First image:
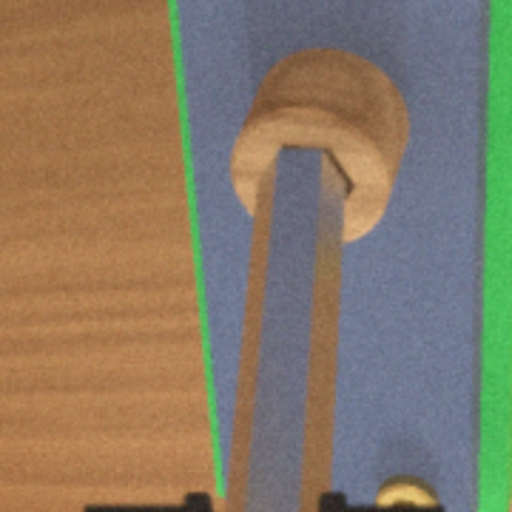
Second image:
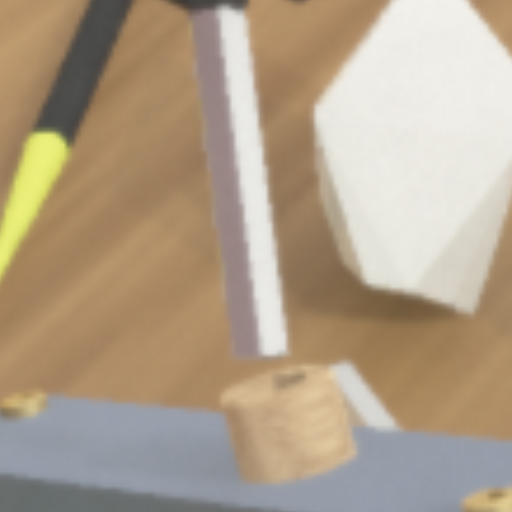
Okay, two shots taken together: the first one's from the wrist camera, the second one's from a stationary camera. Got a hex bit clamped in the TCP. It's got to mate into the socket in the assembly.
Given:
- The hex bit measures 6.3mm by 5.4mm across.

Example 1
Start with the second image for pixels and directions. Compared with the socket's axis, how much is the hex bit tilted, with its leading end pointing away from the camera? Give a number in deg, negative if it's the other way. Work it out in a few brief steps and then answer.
If it were straight, the hex bit would be seen about 78° from end-on
It's seen about 83° from end-on
Its tail end leans 83 - 78 = 5° away from the camera, so its leading end points towards the camera
So: -5
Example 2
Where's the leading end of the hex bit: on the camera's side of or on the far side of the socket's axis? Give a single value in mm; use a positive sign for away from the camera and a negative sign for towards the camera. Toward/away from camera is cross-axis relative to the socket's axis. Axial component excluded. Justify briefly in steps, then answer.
The second image: leading end at [259, 357], socket at [276, 382]
The first image: leading end at [301, 179], socket at [308, 181]
Let g be the gap along the axis, d the offset away from the second image's camera, and s the offset to the right in the second image
s ≈ -0.9 mm
In the second image it looks 2.8 mm out along the axis: 0.97 g + 0.22 d = 2.8
In the first image it looks 0.0 mm out along the axis: 0.59 g - 0.78 d + 0.19 s = 0.0
Solving: g = 2.5 mm, d = 1.7 mm
So: 1.7
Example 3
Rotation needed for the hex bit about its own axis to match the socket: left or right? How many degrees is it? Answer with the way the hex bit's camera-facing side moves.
0°
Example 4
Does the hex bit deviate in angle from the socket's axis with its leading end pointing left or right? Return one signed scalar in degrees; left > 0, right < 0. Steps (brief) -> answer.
Leading end at [259, 357]
30 mm back along its center line: [222, 60]
If it were straight, that would be at [181, 71]
The difference has a component of 41.7 px right
At about 9.99 px/mm, that's 41.7 / 9.99 = 4.2 mm
Its tail end leans asin(4.2 / 30) = 8° that way, so its leading end points left
So: 8
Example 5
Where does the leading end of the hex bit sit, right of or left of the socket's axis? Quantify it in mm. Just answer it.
0.9 mm left
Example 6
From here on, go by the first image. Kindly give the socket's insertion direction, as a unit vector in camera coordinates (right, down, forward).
[0.17, -0.71, 0.68]
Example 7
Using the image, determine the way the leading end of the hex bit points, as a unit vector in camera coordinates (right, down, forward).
[0.00, -0.72, 0.70]
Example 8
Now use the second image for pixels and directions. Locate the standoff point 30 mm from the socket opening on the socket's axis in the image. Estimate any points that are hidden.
[198, 95]
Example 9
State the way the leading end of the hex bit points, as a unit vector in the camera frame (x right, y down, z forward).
[0.12, 0.99, -0.04]
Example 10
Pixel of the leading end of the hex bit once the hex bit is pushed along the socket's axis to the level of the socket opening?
[266, 381]
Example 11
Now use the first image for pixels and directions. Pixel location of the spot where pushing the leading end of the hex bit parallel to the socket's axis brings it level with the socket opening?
[309, 159]
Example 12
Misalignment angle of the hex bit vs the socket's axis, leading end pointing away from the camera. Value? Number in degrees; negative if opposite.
4
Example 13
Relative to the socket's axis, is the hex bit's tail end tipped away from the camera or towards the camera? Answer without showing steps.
towards
